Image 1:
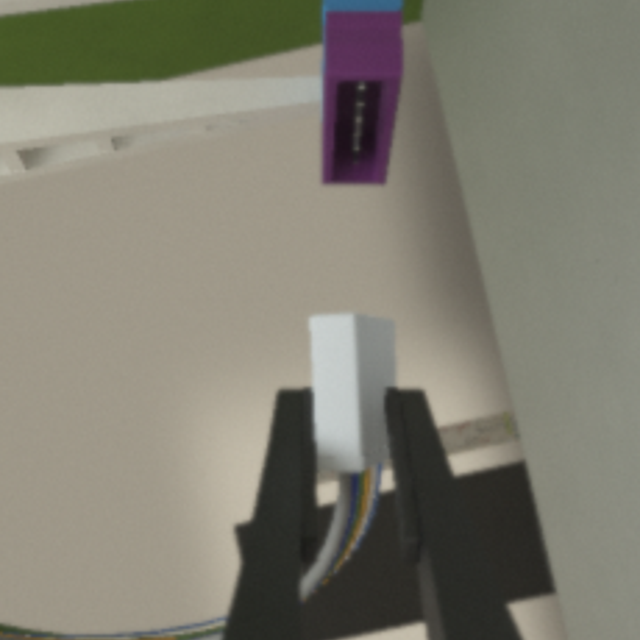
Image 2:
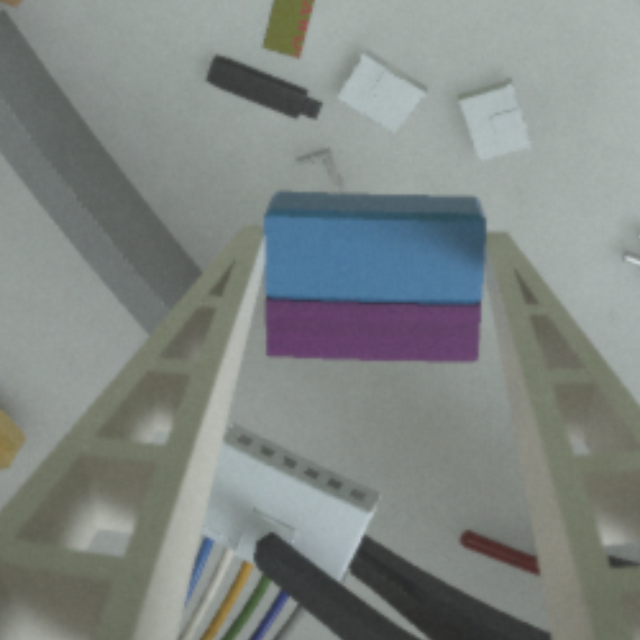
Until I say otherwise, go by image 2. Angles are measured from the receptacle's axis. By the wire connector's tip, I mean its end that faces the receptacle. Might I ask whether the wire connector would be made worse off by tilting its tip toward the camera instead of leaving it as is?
Yes
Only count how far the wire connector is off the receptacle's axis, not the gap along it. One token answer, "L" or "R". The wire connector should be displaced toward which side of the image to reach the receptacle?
R
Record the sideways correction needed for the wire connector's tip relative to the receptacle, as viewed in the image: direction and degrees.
Left, 17°
